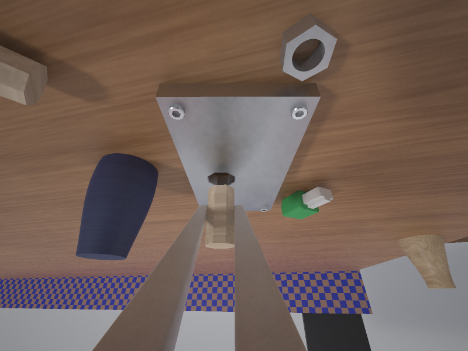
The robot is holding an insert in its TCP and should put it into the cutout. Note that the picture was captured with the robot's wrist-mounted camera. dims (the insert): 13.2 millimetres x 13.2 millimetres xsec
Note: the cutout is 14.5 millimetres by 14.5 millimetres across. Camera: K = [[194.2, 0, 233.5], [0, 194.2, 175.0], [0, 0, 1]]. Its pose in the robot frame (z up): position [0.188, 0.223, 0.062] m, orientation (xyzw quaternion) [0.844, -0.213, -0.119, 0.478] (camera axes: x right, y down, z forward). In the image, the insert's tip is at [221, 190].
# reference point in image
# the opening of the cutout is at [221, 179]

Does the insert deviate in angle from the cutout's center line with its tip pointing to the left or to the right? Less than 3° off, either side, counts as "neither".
neither
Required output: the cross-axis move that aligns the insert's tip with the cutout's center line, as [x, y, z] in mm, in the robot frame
[-0.4, -0.1, 0.0]
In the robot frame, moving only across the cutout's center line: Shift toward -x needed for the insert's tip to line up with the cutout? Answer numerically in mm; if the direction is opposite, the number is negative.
0
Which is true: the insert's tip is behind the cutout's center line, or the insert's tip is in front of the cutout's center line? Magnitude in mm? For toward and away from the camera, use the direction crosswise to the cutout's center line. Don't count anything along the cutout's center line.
0 mm
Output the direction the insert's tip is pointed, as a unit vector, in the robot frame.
[0.00, 0.00, -1.00]
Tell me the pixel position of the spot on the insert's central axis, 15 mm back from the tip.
[220, 217]
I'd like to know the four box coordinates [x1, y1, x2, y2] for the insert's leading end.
[208, 184, 234, 195]
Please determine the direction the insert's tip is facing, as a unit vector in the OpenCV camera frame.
[-0.01, -0.86, 0.52]
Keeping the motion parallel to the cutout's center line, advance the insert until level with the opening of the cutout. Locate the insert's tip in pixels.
[222, 179]
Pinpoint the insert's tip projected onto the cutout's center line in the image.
[221, 190]
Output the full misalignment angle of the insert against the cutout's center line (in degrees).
0
